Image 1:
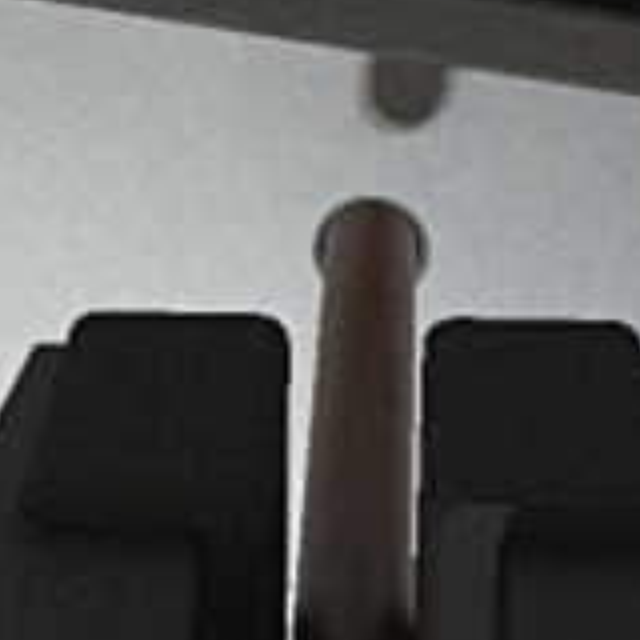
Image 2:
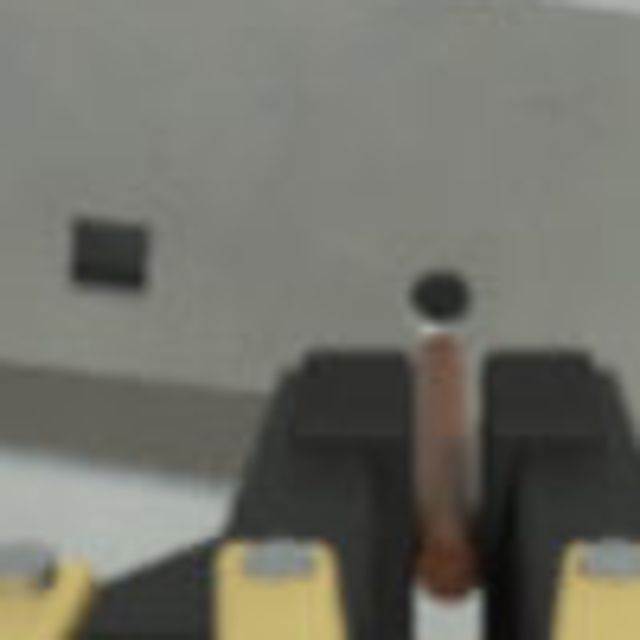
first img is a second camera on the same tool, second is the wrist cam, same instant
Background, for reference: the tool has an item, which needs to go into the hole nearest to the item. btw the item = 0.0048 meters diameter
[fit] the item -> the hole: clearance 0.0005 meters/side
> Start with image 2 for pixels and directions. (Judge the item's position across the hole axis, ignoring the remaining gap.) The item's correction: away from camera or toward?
Toward the camera.
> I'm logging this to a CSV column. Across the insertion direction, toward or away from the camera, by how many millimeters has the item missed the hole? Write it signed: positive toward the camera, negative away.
-3.0
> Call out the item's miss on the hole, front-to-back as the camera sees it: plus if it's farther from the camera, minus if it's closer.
+3.0 mm
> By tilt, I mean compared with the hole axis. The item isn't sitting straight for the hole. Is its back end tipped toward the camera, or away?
Toward
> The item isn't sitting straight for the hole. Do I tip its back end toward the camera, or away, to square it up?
Away
